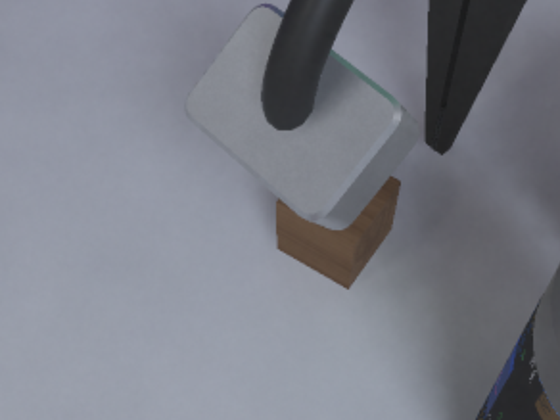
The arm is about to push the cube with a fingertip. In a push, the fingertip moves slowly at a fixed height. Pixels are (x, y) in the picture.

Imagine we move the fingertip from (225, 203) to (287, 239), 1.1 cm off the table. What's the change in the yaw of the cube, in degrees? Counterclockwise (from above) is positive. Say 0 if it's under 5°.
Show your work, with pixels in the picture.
In the picture, it goes mostly right.
The center of mass is at (336, 216). Projected to the push's height, it's at (336, 224).
The push's line passes below the center of mass.
Pushing right, below the center of mass, turns it counterclockwise.
Answer: 22
